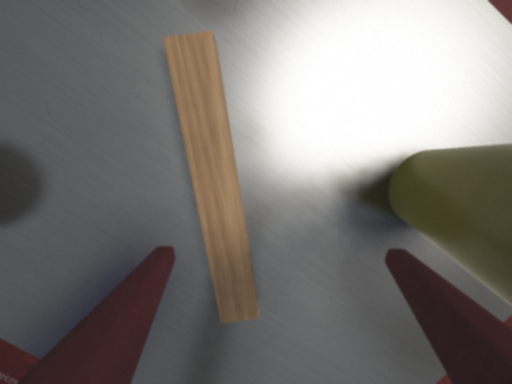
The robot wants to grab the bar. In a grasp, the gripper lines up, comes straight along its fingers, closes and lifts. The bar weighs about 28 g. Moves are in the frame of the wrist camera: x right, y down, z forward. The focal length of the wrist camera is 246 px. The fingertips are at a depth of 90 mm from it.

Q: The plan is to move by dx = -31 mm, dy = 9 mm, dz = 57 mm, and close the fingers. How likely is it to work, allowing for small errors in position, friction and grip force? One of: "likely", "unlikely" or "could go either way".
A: likely
